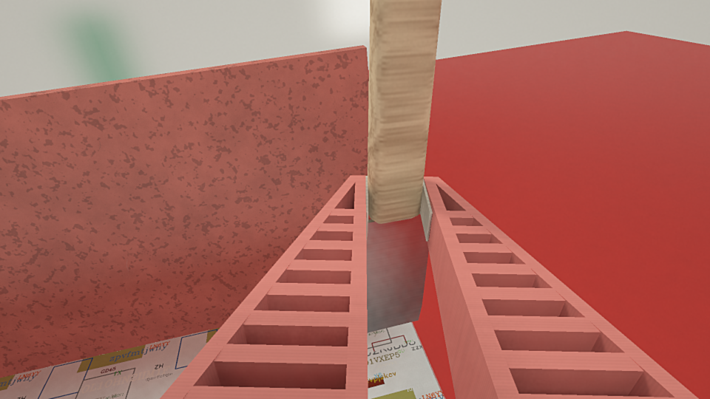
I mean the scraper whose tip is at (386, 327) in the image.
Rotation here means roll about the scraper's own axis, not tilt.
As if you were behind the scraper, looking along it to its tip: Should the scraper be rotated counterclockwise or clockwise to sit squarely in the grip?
clockwise
